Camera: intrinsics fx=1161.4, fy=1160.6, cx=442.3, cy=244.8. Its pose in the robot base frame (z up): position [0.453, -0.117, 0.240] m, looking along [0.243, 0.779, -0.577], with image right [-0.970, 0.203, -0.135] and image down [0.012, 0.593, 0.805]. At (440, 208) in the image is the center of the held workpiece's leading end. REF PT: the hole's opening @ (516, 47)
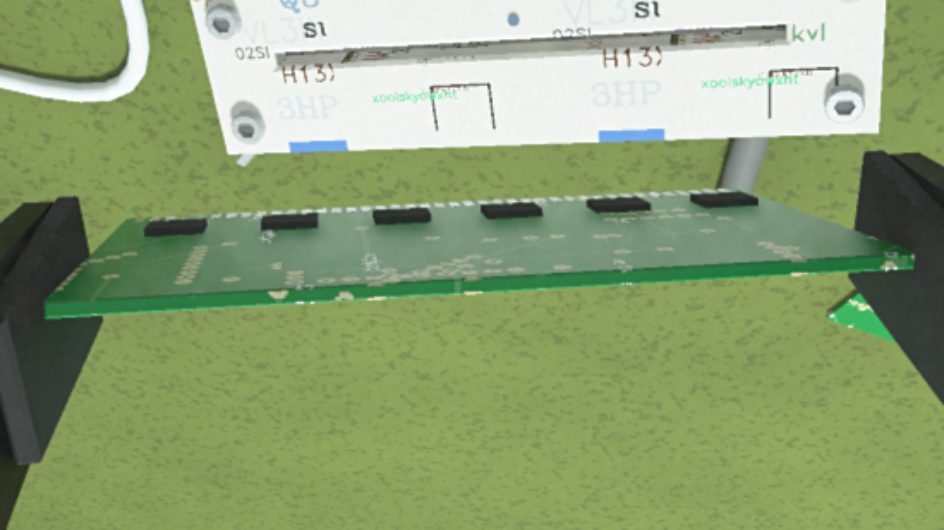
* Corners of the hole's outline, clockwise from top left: (278, 53), (779, 25), (779, 41), (281, 67)
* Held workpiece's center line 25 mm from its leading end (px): (463, 239)
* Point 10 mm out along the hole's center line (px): (507, 70)
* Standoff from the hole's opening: 42.8 mm
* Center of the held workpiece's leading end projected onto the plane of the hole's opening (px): (492, 87)
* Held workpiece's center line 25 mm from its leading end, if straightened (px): (397, 307)
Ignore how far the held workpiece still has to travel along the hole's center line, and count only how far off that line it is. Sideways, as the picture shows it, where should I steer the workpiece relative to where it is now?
Further right
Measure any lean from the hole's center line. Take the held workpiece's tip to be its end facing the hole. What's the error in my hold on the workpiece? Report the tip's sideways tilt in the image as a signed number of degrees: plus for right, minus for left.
-9°
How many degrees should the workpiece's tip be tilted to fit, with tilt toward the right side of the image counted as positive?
9°
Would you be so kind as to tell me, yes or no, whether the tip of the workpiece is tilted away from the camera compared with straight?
Yes
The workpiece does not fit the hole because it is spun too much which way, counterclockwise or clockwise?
clockwise
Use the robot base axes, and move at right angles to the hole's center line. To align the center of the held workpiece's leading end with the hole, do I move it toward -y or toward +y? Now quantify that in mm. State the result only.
6.3 mm -y
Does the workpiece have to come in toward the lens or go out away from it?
in
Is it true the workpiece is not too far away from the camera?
No
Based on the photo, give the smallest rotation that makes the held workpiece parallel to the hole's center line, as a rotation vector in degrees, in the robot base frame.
[-18, 19, 8]
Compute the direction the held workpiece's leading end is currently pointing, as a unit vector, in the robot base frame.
[0.34, 0.63, -0.69]
